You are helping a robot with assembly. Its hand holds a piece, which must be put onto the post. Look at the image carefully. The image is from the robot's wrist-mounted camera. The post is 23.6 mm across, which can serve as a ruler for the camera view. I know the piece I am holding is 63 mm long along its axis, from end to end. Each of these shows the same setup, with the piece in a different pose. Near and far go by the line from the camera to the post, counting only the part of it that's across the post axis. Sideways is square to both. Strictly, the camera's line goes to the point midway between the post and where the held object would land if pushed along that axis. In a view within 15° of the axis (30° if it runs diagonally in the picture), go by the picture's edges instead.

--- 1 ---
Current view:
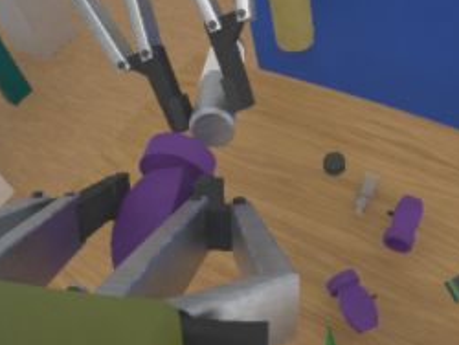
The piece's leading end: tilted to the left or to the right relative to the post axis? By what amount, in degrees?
right, 5.8°

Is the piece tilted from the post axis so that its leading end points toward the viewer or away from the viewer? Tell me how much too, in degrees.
toward, 20.4°

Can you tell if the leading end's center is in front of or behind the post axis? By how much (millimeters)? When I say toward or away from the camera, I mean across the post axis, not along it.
behind, 9.2 mm

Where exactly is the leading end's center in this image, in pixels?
(181, 156)

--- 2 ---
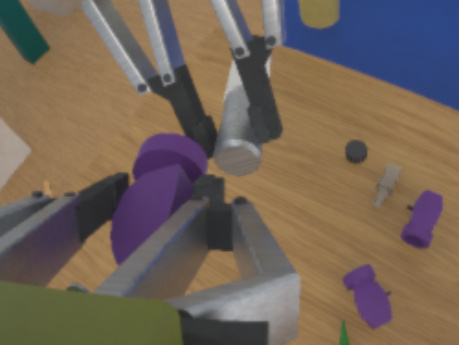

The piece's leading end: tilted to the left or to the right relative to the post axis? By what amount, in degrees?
left, 0.2°

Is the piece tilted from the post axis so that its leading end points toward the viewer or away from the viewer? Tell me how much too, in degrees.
toward, 0.7°

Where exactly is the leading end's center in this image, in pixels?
(173, 160)

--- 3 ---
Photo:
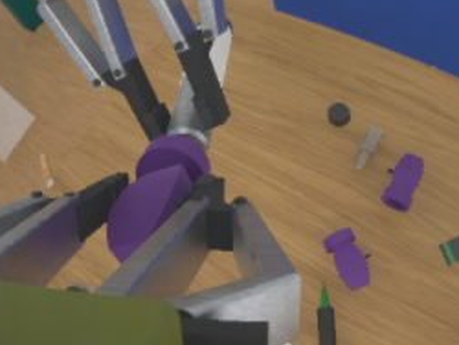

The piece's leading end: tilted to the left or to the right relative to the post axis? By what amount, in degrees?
right, 7.2°

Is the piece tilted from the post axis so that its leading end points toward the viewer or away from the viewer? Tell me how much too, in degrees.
away, 13.7°

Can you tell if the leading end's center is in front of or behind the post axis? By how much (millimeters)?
behind, 0.9 mm

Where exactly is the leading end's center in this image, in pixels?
(176, 165)

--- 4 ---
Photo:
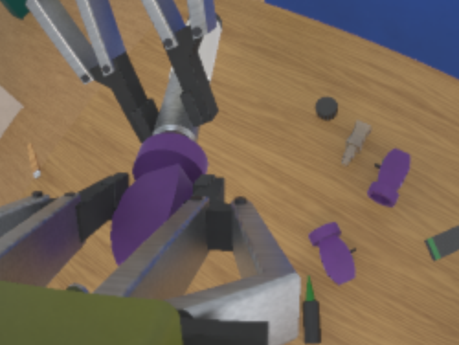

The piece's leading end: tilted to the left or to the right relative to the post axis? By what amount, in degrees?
right, 3.1°

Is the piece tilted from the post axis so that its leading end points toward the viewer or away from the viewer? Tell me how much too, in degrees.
away, 6.6°

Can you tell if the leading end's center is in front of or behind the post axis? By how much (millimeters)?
in front, 2.3 mm

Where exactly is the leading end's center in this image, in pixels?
(173, 160)

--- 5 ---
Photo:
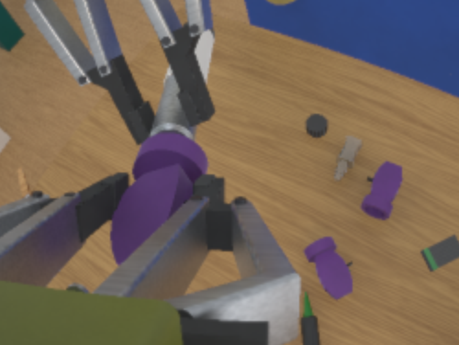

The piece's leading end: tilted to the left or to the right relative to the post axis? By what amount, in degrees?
right, 4.0°

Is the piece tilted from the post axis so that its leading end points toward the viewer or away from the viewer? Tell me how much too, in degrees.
away, 1.7°

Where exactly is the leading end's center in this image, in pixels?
(173, 160)

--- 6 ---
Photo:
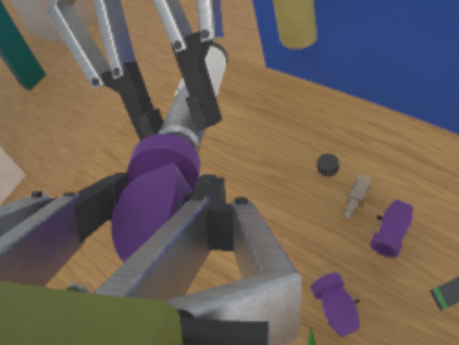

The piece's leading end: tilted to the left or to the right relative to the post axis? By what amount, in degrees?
left, 5.5°

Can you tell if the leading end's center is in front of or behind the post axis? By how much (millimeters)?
behind, 1.3 mm

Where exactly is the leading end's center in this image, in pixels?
(165, 162)
